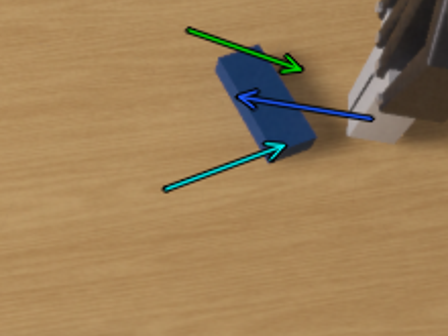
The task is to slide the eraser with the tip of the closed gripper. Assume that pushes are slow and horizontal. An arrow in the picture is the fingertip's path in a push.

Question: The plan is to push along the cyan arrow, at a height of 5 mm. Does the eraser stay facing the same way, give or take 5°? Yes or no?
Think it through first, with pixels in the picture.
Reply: The push goes from (165, 189) to (283, 145).
In the picture, it goes mostly right.
The center of mass is at (263, 102).
The push's line passes below the center of mass.
Pushing right, below the center of mass, turns it counterclockwise.
Answer: No
